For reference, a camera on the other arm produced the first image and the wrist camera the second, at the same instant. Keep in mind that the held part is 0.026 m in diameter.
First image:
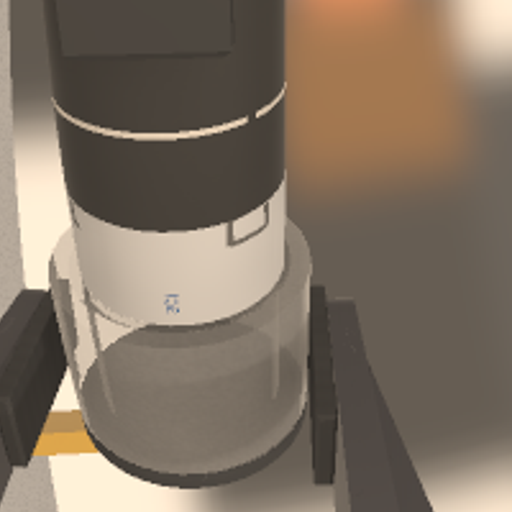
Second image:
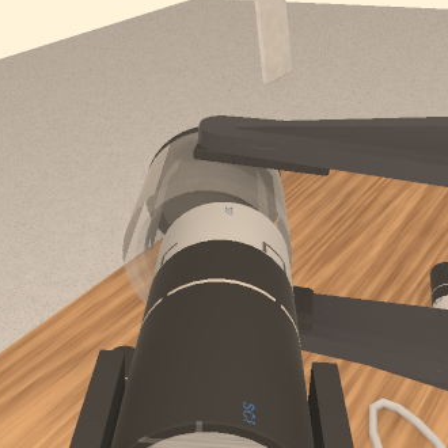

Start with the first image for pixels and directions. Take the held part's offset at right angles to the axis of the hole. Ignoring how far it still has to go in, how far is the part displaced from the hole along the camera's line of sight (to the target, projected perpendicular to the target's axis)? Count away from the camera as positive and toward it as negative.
-3.6 mm
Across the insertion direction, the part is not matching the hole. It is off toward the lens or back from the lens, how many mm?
Toward the lens, 3.6 mm.
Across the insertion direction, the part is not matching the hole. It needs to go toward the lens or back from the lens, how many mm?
Back from the lens, 3.6 mm.
